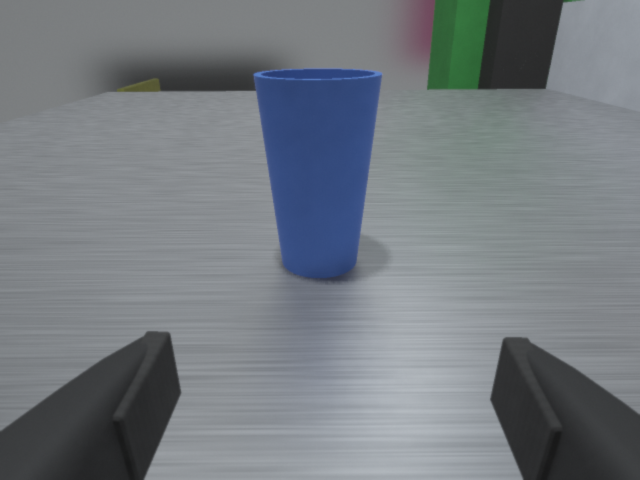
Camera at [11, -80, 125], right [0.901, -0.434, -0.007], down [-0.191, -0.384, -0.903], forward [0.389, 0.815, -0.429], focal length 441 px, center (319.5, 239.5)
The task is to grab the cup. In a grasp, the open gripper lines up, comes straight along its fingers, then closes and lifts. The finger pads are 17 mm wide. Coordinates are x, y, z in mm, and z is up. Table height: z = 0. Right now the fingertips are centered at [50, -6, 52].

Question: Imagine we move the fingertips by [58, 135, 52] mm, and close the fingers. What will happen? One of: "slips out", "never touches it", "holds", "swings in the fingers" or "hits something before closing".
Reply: holds

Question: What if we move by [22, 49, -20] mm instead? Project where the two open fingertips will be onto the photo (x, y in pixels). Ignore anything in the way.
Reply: [223, 307] and [431, 310]

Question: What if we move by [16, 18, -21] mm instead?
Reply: [230, 365] and [479, 370]

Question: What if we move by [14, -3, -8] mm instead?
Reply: [240, 377] and [543, 384]

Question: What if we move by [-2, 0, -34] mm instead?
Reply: [187, 463] and [468, 470]

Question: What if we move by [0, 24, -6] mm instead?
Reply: [165, 328] and [429, 332]

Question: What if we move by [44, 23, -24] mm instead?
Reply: [304, 339] and [528, 343]

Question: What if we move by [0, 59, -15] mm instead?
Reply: [155, 298] and [365, 301]

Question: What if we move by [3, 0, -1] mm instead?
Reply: [189, 363] and [503, 369]
